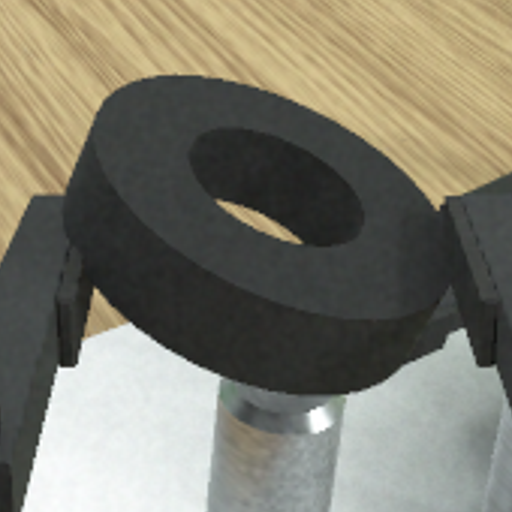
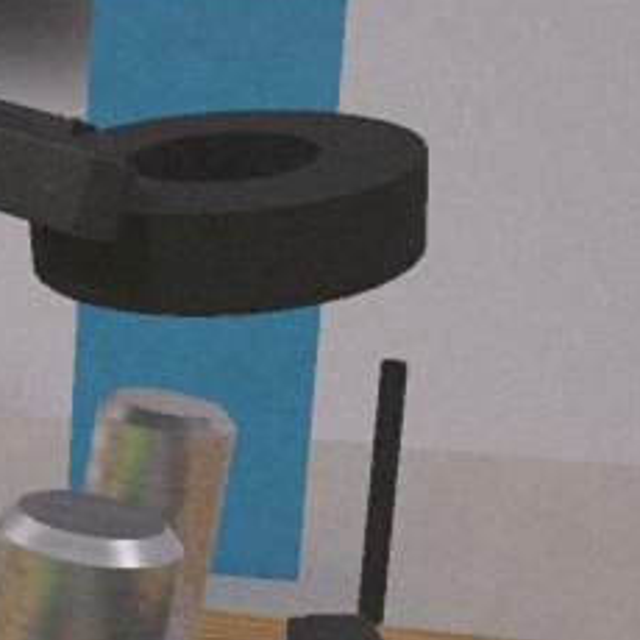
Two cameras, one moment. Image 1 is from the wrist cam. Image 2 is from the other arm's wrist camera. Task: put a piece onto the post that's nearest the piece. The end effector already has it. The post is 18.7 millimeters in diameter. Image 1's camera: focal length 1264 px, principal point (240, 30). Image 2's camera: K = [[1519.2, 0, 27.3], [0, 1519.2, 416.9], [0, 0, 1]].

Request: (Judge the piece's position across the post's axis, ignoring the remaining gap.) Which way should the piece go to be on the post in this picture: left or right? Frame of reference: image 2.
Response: left
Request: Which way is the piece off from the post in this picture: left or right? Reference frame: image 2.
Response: right
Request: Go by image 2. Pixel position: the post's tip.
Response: (169, 402)
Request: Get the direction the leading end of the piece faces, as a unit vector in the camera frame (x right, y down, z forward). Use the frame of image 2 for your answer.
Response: [0.09, 0.91, 0.40]
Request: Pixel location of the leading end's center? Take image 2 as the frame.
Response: (226, 249)
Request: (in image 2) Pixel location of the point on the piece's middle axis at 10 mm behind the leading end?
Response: (222, 177)
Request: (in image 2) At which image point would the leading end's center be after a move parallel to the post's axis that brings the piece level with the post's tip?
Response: (199, 396)
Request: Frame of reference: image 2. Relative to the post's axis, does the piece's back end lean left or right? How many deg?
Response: 12° left
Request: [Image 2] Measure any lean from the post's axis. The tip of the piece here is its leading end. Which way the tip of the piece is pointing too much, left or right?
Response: It points too much to the right.
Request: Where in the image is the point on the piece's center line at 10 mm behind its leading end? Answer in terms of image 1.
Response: (269, 200)
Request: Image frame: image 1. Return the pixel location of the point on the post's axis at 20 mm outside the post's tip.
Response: (298, 262)
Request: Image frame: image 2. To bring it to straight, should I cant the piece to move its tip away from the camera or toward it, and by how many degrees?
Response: Tip toward the camera, 12°
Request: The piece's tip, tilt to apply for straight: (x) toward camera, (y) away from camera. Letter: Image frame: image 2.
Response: x
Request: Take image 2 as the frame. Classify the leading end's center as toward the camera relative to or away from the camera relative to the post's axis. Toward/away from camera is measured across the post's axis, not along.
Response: Away
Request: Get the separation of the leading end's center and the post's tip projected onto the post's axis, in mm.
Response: 20.5
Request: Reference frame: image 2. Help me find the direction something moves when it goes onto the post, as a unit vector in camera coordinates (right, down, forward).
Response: [-0.15, 0.96, 0.23]
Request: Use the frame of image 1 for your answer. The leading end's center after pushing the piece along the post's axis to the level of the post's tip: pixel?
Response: (228, 380)
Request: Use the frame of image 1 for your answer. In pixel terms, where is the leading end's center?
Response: (241, 257)
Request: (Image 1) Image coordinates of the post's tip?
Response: (283, 381)
